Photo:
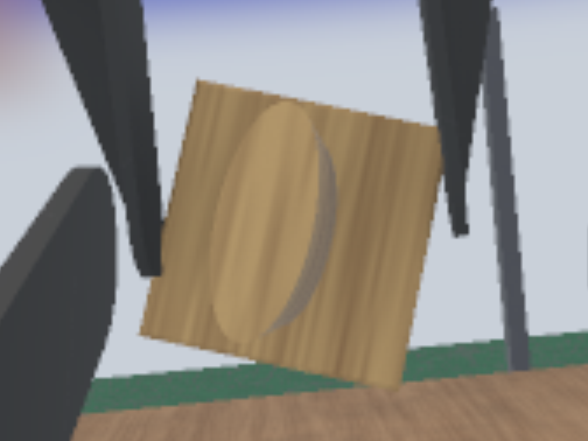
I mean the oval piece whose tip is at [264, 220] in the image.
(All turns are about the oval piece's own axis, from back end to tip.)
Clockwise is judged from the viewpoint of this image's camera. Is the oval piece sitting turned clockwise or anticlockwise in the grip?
clockwise

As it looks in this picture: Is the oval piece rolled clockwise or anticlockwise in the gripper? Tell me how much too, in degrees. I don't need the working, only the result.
clockwise, 19°

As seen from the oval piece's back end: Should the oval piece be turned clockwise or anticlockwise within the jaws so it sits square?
clockwise

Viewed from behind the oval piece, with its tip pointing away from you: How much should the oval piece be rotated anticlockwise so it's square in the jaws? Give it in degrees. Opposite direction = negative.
-19
